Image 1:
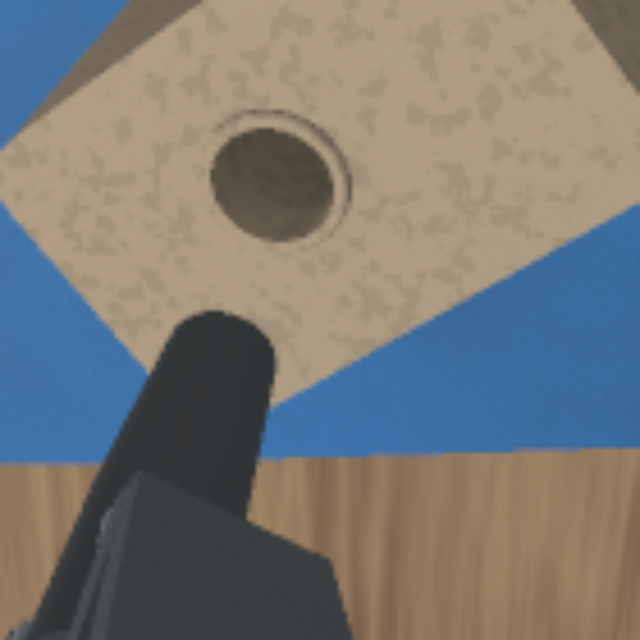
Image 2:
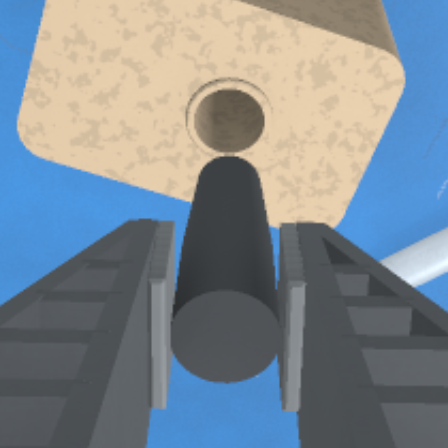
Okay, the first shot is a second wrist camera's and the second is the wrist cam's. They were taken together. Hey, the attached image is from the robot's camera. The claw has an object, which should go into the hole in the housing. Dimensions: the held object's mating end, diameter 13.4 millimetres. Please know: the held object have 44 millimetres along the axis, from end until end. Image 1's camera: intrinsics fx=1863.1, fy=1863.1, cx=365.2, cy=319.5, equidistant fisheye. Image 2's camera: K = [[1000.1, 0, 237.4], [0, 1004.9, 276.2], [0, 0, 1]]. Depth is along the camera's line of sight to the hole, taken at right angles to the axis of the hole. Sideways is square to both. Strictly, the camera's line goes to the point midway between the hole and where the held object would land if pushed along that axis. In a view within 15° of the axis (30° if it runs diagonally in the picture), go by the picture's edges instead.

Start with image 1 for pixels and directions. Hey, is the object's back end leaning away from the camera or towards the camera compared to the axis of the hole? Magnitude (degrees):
0°

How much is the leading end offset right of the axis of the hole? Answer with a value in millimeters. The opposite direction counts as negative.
3.7

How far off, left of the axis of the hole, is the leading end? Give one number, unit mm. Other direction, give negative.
-3.7

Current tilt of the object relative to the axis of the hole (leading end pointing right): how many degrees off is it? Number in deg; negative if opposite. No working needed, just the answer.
-5

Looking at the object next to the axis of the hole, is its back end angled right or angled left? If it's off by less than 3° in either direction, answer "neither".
Right
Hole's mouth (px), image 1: (272,185)
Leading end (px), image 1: (221,357)
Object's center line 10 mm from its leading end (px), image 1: (198,422)
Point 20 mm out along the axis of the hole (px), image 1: (219,279)
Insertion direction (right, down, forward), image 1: [0.21, -0.52, 0.83]
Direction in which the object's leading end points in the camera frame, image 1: [0.14, -0.56, 0.82]
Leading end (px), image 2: (229,184)
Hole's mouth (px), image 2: (229,121)
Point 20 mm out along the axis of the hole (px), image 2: (228,174)
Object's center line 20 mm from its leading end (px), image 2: (227,244)
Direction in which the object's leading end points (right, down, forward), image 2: [0.00, -0.51, 0.86]
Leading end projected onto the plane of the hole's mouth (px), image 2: (230,103)
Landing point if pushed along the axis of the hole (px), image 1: (299,206)

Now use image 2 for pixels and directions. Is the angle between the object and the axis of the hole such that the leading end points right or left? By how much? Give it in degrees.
0°
